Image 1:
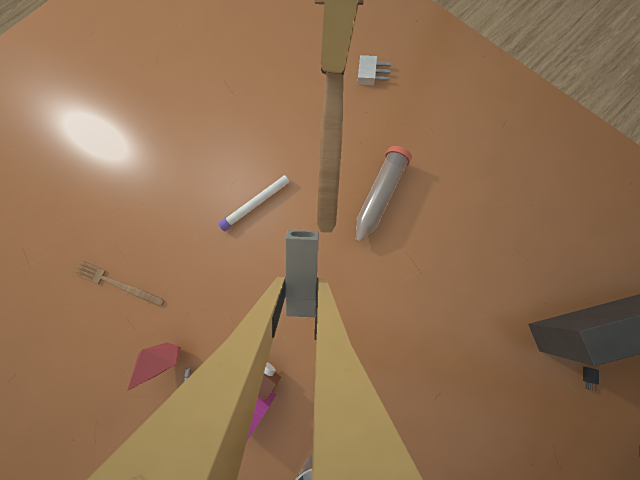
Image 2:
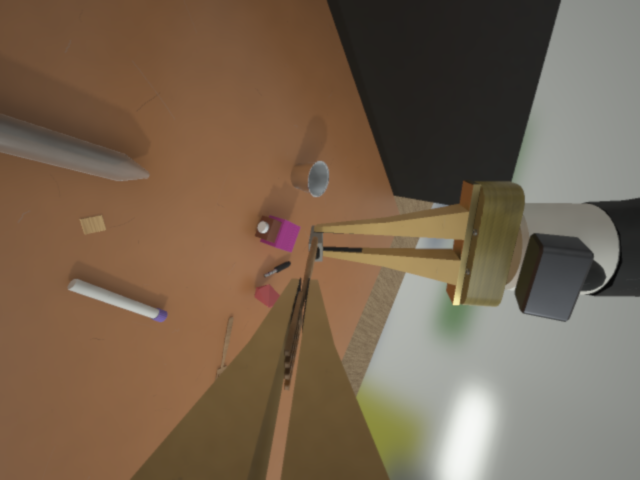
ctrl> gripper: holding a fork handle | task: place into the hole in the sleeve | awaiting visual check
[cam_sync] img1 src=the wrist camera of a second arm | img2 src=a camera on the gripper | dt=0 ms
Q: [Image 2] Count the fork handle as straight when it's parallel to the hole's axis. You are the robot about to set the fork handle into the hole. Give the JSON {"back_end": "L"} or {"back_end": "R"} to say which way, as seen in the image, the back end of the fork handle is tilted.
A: {"back_end": "L"}
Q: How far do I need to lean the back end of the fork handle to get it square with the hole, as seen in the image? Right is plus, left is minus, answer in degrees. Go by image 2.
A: 2°
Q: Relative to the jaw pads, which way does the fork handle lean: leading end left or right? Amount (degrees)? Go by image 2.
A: right, 2 deg
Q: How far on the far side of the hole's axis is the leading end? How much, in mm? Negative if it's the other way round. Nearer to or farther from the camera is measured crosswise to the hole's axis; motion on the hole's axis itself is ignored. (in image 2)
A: -11.7
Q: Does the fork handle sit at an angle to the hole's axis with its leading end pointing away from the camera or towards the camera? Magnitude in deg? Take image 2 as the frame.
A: 0 deg
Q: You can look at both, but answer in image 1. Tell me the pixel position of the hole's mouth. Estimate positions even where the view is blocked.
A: [302, 234]
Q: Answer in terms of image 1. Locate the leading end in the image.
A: [325, 231]
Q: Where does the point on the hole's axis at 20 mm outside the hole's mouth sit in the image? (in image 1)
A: [303, 195]
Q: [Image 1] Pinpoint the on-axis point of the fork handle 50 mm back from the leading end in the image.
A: [332, 124]
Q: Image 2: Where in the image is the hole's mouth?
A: [315, 252]
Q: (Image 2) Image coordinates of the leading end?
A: [315, 240]
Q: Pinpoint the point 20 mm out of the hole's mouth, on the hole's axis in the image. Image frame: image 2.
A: [314, 263]
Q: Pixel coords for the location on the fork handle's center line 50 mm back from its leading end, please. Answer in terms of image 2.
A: [309, 268]
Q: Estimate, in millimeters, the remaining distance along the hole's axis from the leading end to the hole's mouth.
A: 2.2 mm
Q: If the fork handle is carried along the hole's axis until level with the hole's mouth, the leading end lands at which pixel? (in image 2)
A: [315, 239]
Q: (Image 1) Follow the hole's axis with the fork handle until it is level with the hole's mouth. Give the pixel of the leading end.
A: [325, 235]
